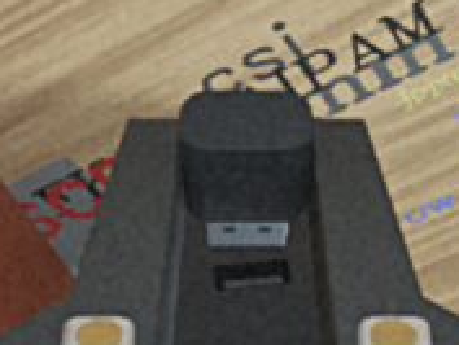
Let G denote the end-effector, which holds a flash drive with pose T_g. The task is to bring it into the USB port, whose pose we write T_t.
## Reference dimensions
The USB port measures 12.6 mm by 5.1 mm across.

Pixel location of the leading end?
(246, 232)
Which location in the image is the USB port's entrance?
(252, 274)
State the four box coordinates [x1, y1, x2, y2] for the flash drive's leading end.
[208, 219, 285, 246]
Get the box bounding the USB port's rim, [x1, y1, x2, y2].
[212, 258, 293, 291]
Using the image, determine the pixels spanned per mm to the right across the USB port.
6.1
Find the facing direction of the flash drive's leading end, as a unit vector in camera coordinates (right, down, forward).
[0.00, 0.56, 0.83]
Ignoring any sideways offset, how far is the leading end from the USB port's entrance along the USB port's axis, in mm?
11 mm
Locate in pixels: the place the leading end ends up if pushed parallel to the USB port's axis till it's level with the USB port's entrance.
(244, 273)
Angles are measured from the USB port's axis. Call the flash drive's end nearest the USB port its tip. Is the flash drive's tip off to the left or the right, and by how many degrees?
The right, 2°
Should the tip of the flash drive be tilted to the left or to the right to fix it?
The tip should be tilted to the left.
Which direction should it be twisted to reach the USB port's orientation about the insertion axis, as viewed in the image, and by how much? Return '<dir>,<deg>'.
counterclockwise,8
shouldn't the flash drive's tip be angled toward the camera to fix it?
yes
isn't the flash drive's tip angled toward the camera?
no
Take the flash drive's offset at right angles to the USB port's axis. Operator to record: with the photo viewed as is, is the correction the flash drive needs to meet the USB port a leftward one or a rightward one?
Rightward
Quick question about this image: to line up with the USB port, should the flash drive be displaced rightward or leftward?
It should be displaced rightward.
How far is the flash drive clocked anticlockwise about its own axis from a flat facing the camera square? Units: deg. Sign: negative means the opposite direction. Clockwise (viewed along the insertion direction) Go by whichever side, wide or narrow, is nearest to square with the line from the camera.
0
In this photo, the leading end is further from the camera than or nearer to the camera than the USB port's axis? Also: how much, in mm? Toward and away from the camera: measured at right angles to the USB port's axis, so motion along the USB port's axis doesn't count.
0 mm
